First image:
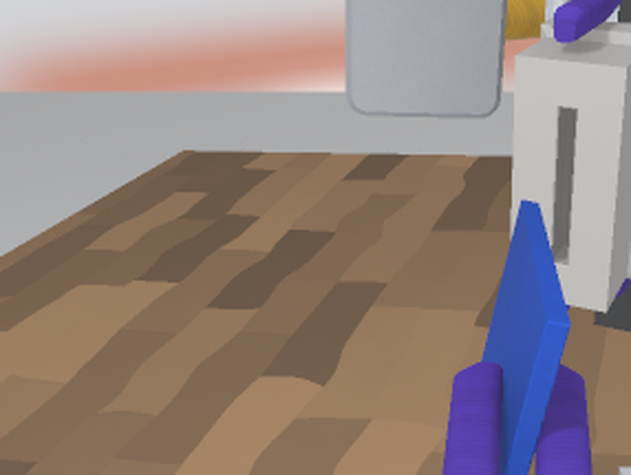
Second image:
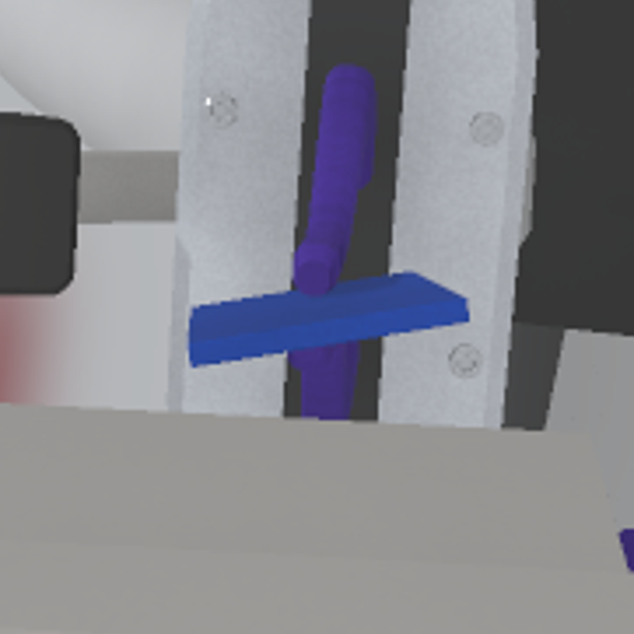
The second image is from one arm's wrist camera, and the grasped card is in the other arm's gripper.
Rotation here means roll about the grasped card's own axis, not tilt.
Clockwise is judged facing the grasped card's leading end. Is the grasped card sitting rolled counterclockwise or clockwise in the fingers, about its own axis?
counterclockwise

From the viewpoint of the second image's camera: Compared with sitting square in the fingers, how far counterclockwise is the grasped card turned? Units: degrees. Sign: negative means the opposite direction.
13

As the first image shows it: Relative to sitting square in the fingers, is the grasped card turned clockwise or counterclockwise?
clockwise

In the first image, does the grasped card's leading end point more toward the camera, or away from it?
away

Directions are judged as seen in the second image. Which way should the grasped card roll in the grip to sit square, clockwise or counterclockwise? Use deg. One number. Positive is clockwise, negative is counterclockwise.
13
